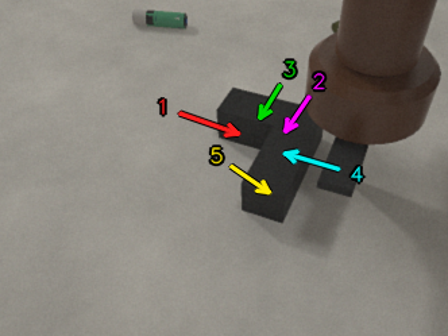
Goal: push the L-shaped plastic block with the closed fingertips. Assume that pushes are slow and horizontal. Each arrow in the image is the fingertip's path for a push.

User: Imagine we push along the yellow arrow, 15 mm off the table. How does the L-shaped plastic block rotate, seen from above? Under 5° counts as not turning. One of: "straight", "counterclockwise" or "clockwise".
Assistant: counterclockwise

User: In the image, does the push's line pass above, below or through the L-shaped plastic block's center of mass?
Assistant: Below it

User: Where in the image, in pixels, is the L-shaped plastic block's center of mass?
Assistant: (273, 145)

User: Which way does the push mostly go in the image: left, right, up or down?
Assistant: right

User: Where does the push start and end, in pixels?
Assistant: From (231, 166) to (268, 192)
